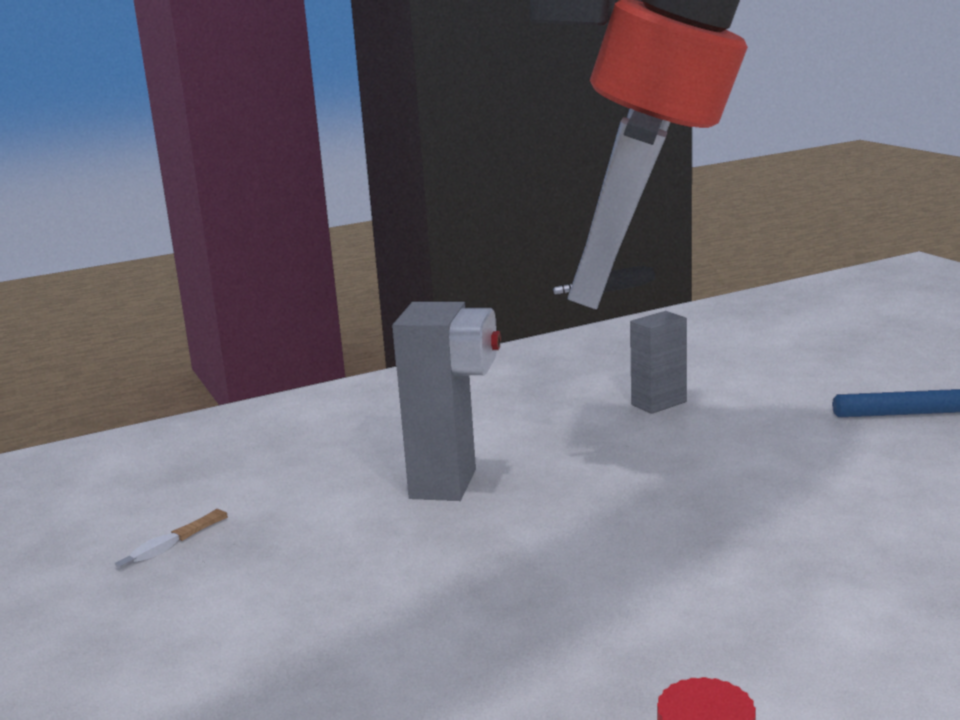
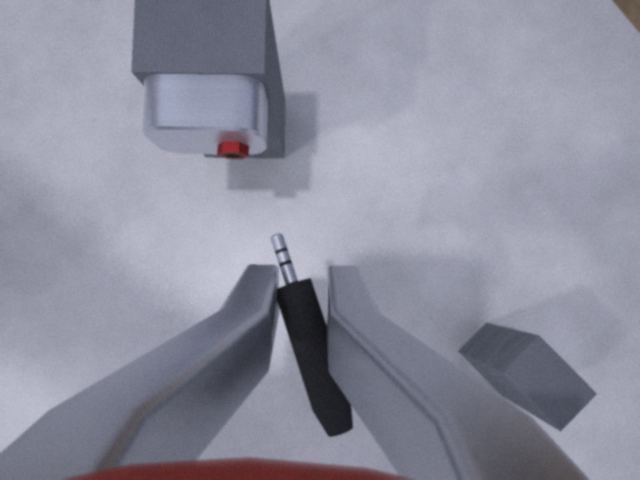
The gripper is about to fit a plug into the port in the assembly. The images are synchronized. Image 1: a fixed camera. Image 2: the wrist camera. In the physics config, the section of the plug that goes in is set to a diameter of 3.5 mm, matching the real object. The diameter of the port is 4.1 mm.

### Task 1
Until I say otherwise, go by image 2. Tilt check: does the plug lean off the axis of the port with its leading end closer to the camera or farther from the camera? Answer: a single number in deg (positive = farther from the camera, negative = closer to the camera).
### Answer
+7
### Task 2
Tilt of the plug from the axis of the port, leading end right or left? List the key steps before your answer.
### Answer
Leading end at (276, 234)
50 mm back along its center line: (337, 420)
If it were straight, that would be at (272, 427)
The difference has a component of 62.1 px right
At about 3.91 px/mm, that's 62.1 / 3.91 = 15.9 mm
Its back end leans asin(15.9 / 50) = 19° that way, so its leading end points left
Answer: left
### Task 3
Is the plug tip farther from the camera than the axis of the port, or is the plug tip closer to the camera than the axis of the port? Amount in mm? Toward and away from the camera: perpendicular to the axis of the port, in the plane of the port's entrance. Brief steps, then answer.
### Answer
Image 2: leading end at (276, 234), port at (233, 155)
Image 1: leading end at (554, 290), port at (499, 340)
Let g be the gap along the axis, d the offset away from image 2's camera, and s the offset to the right in image 2
s ≈ 13.0 mm
In image 2 it looks 20.2 mm out along the axis: 0.97 g + 0.25 d - 0.01 s = 20.2
In image 1 it looks -26.1 mm across the axis (down is positive): 0.98 d - 0.21 s = -26.1
Solving: g = 27.1 mm, d = -23.8 mm
Answer: closer, 23.8 mm
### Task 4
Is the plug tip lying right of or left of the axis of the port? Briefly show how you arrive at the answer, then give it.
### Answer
Leading end at (276, 234), port at (233, 155)
Gap along the axis ≈ 27.2 mm
Pushed straight in, it lands at (278, 135)
Its miss has a component of 44.3 px right
Scale that way ≈ 3.42 px/mm
Offset = 44.3 / 3.42 = 13.0 mm
Answer: right
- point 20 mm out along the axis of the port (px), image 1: (537, 341)
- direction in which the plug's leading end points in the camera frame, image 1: [-0.98, 0.18, -0.07]
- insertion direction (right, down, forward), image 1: [-0.98, -0.01, 0.21]
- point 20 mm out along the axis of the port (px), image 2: (231, 218)
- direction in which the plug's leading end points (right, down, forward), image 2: [-0.32, -0.93, 0.16]
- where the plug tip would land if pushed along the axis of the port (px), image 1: (502, 290)
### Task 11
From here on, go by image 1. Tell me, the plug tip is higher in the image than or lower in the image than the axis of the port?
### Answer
higher
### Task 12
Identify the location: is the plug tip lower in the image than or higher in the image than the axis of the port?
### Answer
higher
